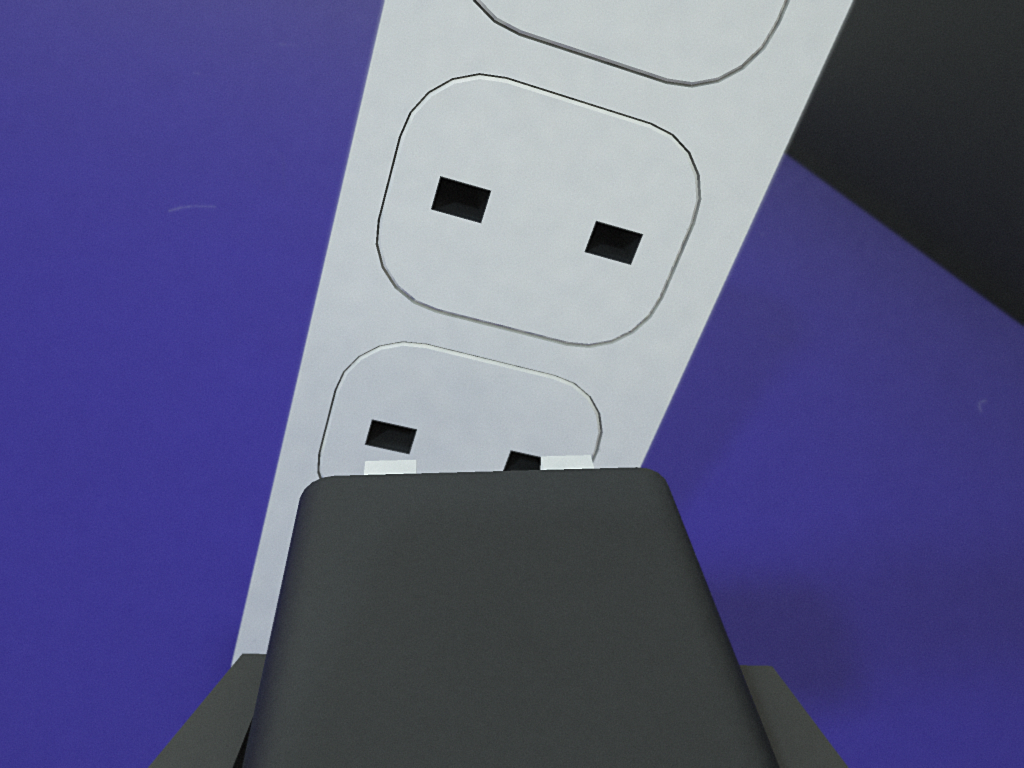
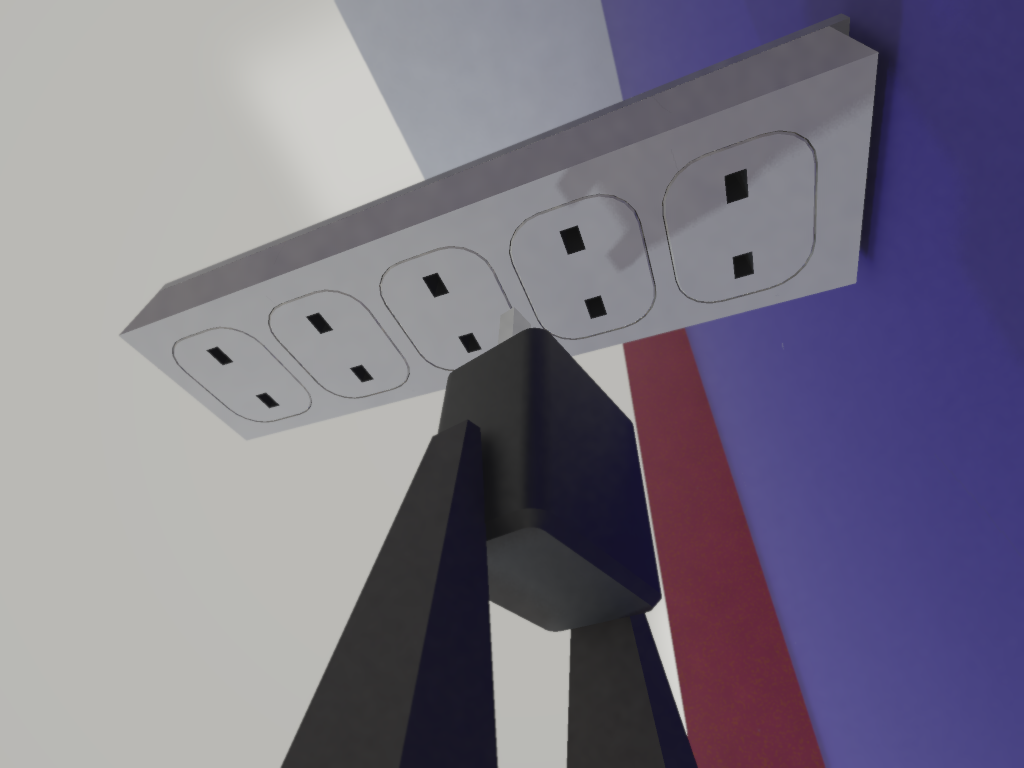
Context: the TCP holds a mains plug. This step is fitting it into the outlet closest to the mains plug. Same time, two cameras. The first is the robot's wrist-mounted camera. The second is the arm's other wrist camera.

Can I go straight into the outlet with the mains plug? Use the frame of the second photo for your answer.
Not yet. Turn the mains plug 16° clockwise, as seen from its back end. Shift the mains plug 11.3 mm right and 4.8 mm to the near side. Then slide it straight in.
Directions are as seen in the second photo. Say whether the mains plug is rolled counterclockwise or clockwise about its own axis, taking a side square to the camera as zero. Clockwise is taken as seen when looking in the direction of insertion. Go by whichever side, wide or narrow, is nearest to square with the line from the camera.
Counterclockwise
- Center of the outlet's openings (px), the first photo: (460, 452)
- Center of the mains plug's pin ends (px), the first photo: (478, 468)
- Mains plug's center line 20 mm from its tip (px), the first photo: (487, 574)
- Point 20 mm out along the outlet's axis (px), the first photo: (464, 533)
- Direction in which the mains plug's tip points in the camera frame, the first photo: [-0.08, -0.49, 0.87]
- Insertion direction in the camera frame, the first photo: [-0.08, -0.49, 0.87]
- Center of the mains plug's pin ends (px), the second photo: (543, 347)
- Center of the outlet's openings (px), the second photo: (584, 275)
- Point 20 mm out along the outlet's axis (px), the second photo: (590, 323)
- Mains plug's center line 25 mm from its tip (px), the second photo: (544, 427)
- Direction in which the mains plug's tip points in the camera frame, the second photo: [0.04, -0.71, 0.70]
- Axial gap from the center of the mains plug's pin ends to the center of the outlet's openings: 22.2 mm
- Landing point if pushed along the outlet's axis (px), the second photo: (543, 293)
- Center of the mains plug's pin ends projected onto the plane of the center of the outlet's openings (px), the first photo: (471, 383)
